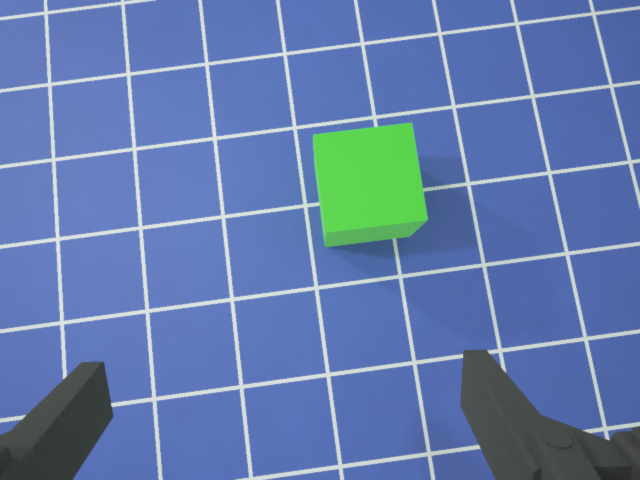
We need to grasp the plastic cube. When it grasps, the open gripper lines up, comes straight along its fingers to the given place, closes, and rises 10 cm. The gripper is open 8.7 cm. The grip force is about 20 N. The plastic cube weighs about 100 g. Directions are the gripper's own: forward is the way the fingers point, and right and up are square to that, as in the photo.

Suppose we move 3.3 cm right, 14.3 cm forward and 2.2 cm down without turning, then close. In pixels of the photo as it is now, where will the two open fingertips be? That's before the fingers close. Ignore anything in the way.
[285, 272] and [444, 267]

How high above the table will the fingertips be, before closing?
0.8 cm

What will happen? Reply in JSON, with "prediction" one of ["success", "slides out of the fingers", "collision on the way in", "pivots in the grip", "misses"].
{"prediction": "misses"}
